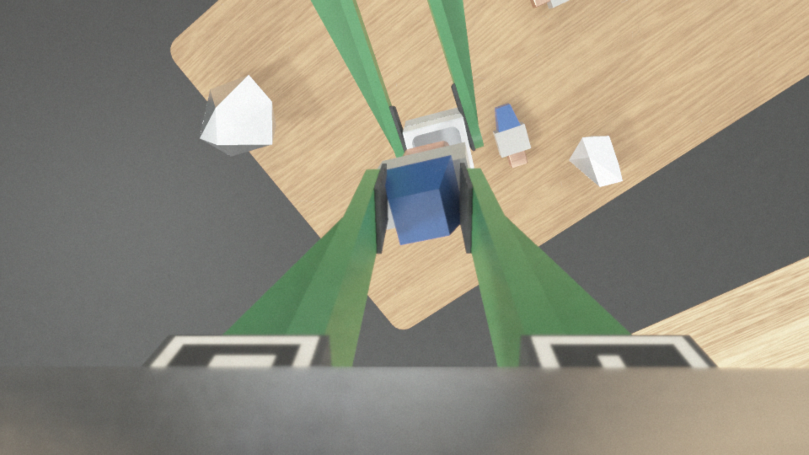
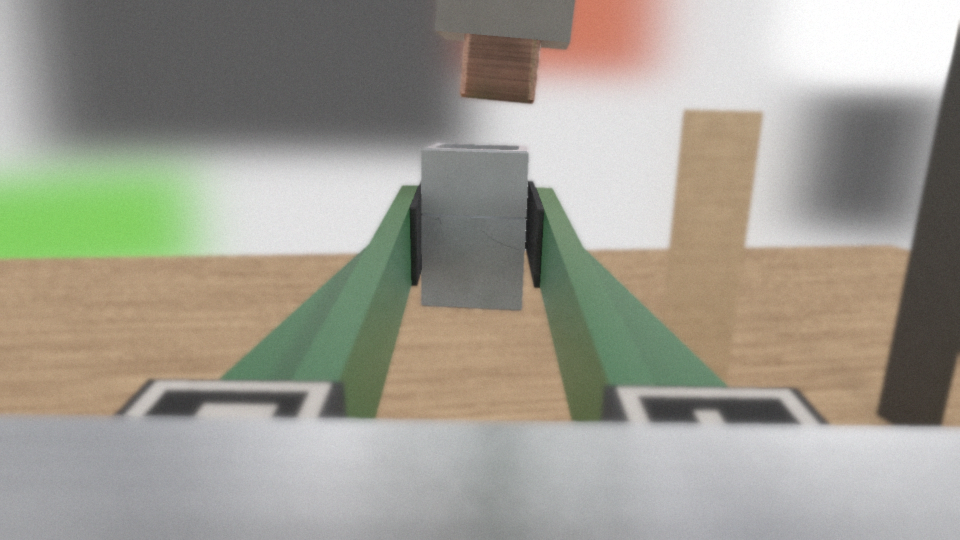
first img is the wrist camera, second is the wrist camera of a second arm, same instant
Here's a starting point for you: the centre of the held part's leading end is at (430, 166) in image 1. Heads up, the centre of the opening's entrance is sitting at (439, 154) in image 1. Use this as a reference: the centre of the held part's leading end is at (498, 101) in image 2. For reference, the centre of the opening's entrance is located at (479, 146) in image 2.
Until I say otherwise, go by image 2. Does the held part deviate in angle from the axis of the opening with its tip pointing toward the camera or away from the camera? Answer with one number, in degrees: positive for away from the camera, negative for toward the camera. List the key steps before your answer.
If it were straight, the held part would be seen about 91° from end-on
It's seen about 91° from end-on
Its rear end leans 91 - 91 = 0°
Answer: 0
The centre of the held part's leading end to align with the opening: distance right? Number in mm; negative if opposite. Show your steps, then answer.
Tip at (498, 101), opening at (479, 146)
Gap along the axis ≈ 9.1 mm
Pushed straight in, it lands at (496, 146)
Its miss has a component of 17.7 px right
Scale that way ≈ 4.85 px/mm
Offset = 17.7 / 4.85 = 3.6 mm
Answer: -3.6
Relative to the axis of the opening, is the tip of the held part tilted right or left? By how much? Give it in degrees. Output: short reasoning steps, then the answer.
Tip at (498, 101)
10 mm back along its center line: (503, 49)
If it were straight, that would be at (499, 49)
The difference has a component of 3.3 px right
At about 5.02 px/mm, that's 3.3 / 5.02 = 0.7 mm
Its rear end leans asin(0.7 / 10) = 4° that way, so its tip points left
Answer: left, 4°
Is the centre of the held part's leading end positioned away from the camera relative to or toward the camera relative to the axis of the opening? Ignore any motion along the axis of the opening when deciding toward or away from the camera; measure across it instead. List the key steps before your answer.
Tip at (498, 101), opening at (479, 146)
Gap along the axis ≈ 9.1 mm
Pushed straight in, it lands at (496, 146)
Its miss has a component of 0.3 px away from the camera
Scale that way ≈ 0.29 px/mm
Offset = 0.3 / 0.29 = 1.0 mm
Answer: away
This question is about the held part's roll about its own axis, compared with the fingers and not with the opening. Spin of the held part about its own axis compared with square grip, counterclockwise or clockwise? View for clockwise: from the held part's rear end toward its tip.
counterclockwise
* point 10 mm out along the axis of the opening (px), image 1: (440, 160)
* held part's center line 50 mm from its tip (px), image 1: (419, 214)
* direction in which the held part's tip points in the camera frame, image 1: [0.10, -0.34, 0.93]
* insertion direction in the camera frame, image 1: [0.03, -0.33, 0.95]
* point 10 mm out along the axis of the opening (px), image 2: (480, 96)
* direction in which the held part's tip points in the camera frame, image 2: [-0.09, 0.96, 0.26]
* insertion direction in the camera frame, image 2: [-0.03, 0.97, 0.26]
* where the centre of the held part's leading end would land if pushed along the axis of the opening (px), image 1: (430, 160)
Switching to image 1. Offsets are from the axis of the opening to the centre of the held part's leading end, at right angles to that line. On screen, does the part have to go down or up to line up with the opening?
Up
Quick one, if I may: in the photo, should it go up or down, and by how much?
Up, 2.1 mm
